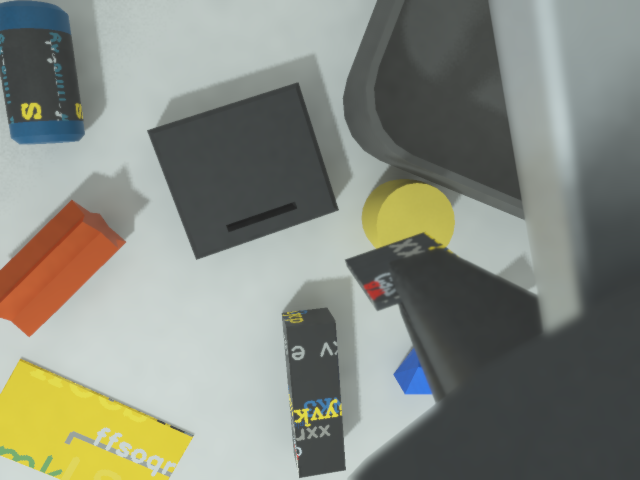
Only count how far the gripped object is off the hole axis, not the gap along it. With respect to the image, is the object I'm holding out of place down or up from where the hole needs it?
down
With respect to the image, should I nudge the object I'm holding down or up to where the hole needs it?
up
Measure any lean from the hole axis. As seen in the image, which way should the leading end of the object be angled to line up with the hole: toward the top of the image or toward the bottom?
bottom
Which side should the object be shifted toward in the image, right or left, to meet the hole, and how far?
Left, 32 mm
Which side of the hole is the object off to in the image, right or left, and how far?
Right, 32 mm
